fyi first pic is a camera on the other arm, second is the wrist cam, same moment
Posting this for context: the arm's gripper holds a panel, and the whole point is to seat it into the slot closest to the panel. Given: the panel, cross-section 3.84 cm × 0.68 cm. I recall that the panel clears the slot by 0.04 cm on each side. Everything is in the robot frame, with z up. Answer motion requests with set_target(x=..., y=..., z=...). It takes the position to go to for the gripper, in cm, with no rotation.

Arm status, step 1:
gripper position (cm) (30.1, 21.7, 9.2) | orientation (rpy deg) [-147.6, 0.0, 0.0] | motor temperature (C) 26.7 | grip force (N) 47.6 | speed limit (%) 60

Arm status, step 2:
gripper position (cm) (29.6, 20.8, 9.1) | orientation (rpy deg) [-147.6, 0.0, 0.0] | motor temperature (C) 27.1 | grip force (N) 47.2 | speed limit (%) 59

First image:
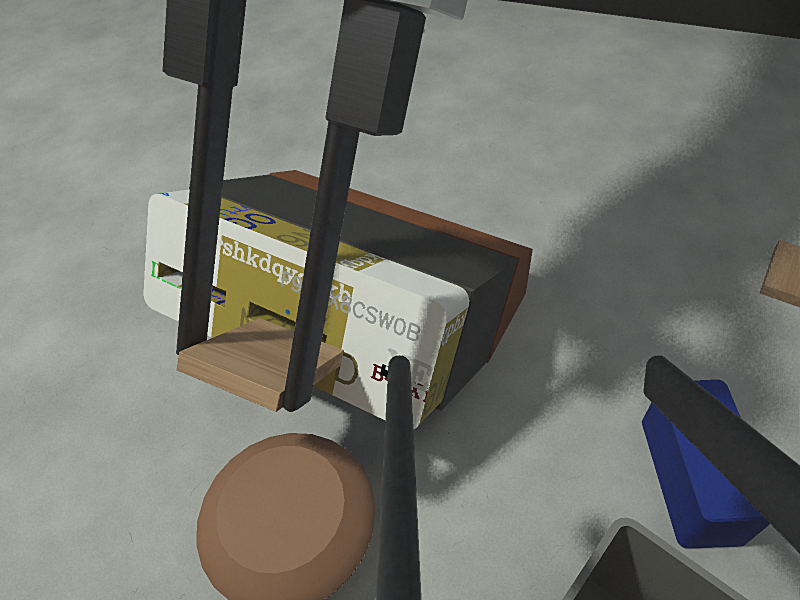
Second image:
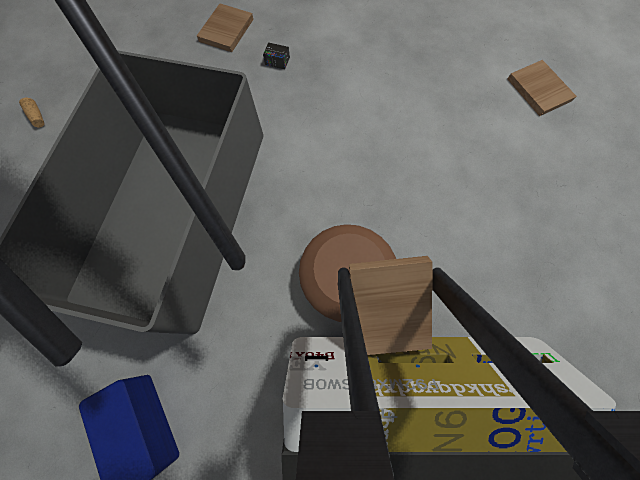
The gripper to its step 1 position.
set_target(x=30.1, y=21.7, z=9.2)
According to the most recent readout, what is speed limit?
59%
